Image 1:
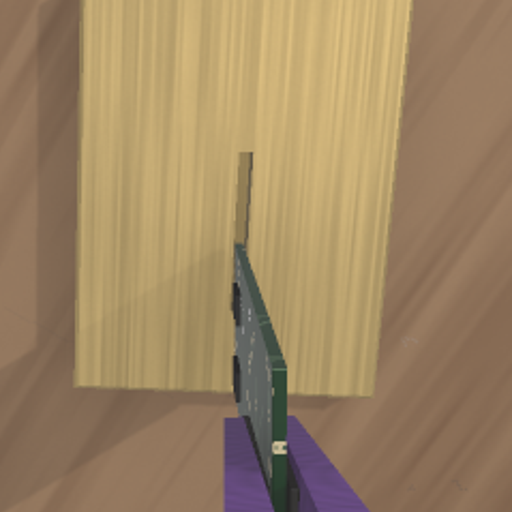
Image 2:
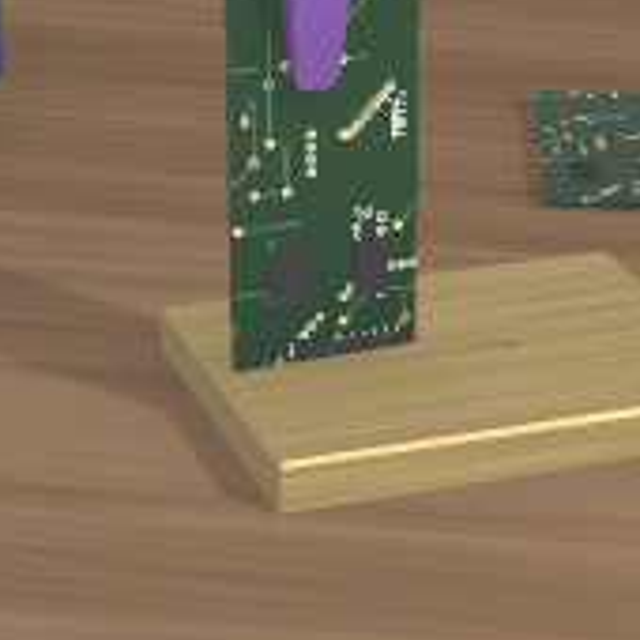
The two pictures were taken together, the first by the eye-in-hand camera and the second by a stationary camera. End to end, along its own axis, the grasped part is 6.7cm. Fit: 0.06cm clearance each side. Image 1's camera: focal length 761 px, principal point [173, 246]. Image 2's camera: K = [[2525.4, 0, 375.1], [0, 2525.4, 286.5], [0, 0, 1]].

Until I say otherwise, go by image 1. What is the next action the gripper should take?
Turn the grasped part 3° clockwise, as seen from its tail end. Move the grasped part 17 mm up in the image. Then slide it straight in.
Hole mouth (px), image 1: [241, 232]
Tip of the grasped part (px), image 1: [238, 318]
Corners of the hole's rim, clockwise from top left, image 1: [239, 151], [253, 152], [243, 310], [229, 310]
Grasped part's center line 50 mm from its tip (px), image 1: [263, 431]
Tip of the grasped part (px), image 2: [324, 356]
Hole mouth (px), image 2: [423, 355]
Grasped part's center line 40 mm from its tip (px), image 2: [323, 110]
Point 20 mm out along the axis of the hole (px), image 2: [426, 237]
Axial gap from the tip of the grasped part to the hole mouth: 2 mm
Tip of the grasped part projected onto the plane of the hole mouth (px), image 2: [324, 369]
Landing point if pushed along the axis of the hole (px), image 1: [237, 314]

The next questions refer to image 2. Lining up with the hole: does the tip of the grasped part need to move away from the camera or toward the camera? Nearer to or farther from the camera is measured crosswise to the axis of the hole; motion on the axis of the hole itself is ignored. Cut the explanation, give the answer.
Away

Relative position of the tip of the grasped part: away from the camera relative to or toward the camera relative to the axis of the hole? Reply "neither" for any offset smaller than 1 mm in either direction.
Toward
